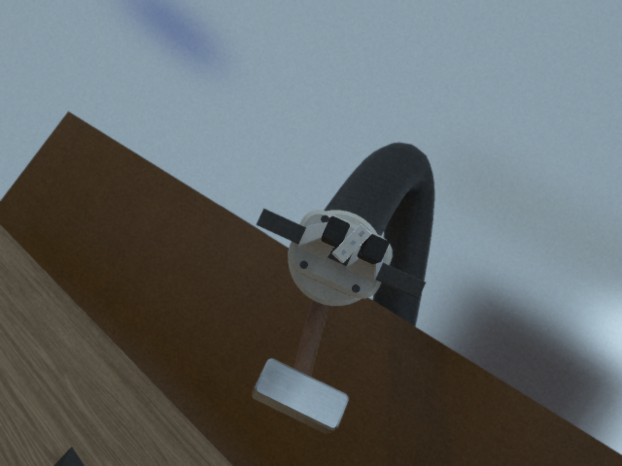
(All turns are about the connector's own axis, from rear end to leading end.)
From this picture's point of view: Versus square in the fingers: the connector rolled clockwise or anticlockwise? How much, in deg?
Clockwise, 20 degrees

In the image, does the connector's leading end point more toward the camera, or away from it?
Toward

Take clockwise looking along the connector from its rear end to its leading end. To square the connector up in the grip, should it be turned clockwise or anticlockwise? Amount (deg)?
Clockwise, 20 degrees

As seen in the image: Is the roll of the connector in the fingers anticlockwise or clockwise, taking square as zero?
Clockwise

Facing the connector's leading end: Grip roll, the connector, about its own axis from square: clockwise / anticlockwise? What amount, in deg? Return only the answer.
Clockwise, 20 degrees
